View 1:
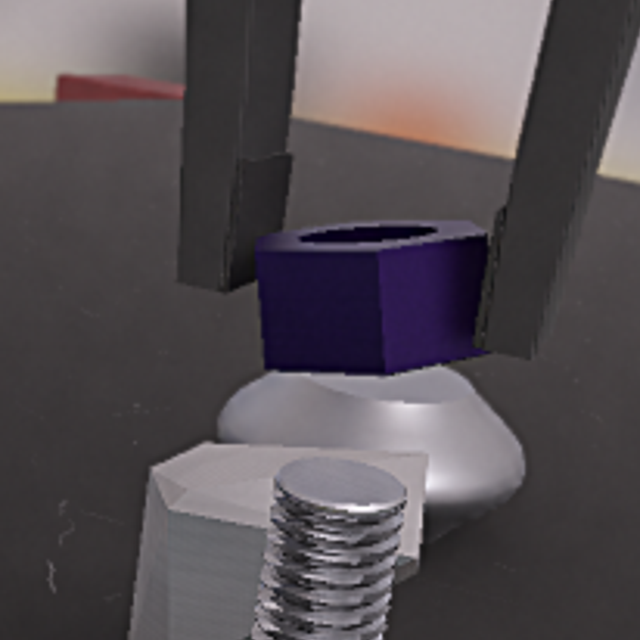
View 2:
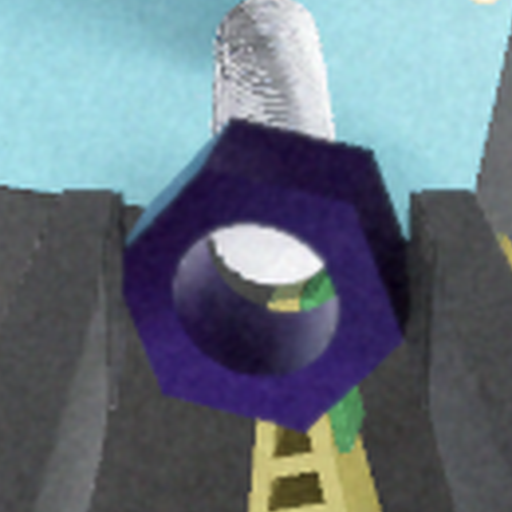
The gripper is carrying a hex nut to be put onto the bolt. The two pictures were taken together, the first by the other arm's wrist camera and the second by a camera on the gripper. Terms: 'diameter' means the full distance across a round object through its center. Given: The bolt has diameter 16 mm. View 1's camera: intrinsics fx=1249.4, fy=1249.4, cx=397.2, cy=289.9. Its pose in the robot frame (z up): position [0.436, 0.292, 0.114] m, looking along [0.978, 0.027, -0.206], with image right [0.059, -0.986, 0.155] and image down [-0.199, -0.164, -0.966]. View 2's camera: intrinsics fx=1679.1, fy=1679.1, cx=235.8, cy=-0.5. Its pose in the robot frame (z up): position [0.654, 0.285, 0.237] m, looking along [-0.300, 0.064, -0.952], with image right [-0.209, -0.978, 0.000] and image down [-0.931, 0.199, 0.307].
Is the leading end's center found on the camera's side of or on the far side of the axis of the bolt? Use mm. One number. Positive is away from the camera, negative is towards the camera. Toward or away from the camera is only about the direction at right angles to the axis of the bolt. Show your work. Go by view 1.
View 1: leading end at (375, 349), bolt at (342, 480)
View 2: leading end at (281, 241), bolt at (277, 226)
Let g be the gap along the axis, d the offset away from view 1's camera, and s the offset to the right in view 1
s ≈ 1.4 mm
In view 1 it looks 15.5 mm out along the axis: 0.93 g + 0.36 d = 15.5
In view 2 it looks 1.6 mm out along the axis: 0.43 g - 0.88 d - 0.18 s = 1.6
Solving: g = 14.7 mm, d = 5.1 mm
Answer: 5.1
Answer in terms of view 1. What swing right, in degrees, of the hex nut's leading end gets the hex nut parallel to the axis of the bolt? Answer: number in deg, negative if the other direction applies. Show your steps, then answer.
Leading end at (375, 349)
10 mm back along its center line: (369, 265)
If it were straight, that would be at (388, 266)
The difference has a component of 18.6 px left
At about 8.67 px/mm, that's 18.6 / 8.67 = 2.1 mm
Its rear end leans asin(2.1 / 10) = 12° that way, so its leading end points right
Answer: -12
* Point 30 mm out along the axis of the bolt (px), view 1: (381, 226)
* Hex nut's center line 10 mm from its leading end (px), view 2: (262, 285)
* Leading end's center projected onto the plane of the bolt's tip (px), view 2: (278, 183)
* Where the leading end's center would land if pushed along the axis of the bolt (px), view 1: (356, 467)
